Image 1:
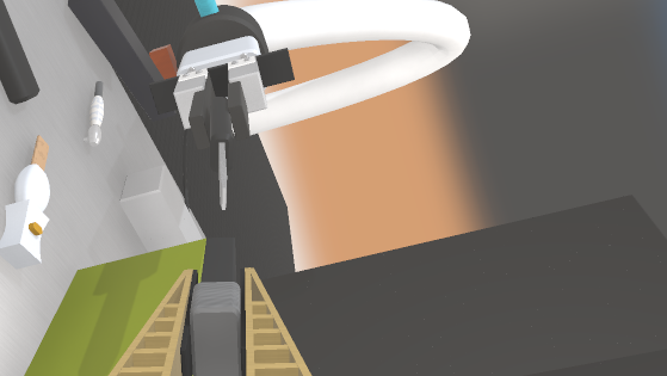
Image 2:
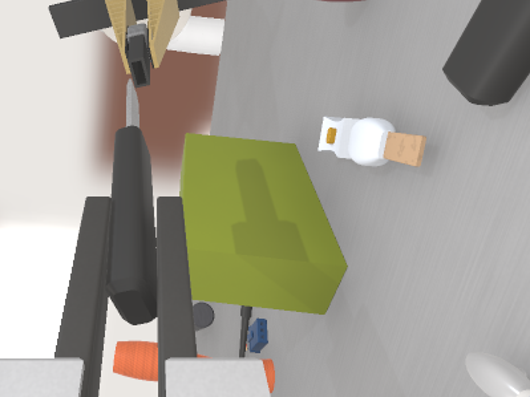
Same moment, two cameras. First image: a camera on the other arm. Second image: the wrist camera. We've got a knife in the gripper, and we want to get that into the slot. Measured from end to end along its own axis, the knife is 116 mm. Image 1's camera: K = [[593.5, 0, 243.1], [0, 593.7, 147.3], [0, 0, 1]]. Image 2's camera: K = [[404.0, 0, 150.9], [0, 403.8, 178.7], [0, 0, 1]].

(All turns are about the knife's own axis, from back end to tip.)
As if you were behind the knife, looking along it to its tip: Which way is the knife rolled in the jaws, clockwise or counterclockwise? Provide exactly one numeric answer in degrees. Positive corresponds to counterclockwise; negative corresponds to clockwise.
16
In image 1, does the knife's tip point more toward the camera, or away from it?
Toward
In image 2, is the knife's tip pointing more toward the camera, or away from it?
Away
